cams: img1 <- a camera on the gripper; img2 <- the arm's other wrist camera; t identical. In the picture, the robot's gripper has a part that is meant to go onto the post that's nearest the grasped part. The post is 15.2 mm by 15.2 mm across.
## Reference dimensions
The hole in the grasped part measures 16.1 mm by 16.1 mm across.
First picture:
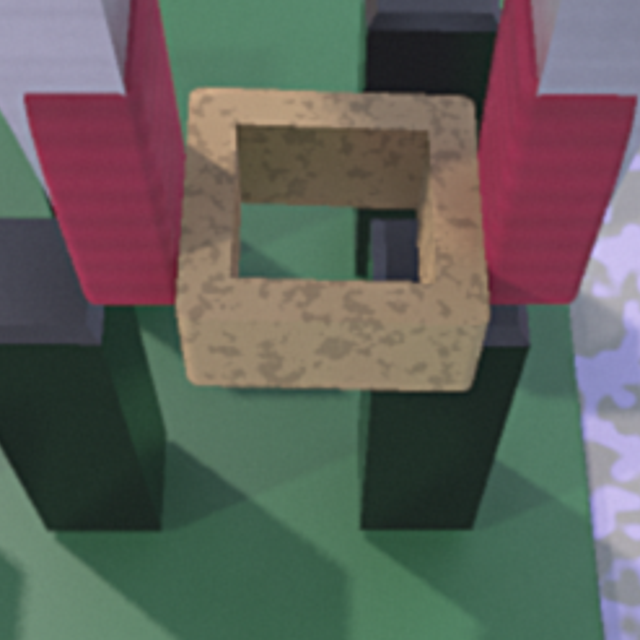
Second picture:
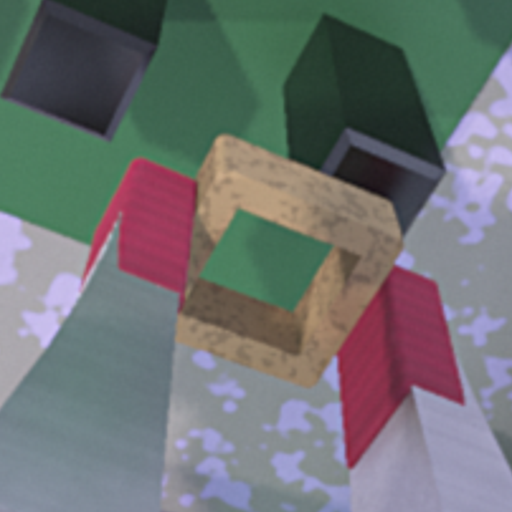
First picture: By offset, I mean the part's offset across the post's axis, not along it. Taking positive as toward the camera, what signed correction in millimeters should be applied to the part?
-9 mm

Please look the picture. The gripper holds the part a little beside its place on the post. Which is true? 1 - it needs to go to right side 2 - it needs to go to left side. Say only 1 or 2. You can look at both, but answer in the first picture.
1

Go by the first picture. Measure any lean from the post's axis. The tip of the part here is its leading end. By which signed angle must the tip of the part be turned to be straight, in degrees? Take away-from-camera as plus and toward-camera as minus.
+1.9°

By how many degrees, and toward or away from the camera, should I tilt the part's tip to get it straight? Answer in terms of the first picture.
1.9 degrees, away from the camera.

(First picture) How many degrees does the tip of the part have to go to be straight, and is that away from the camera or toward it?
1.9°, away from the camera
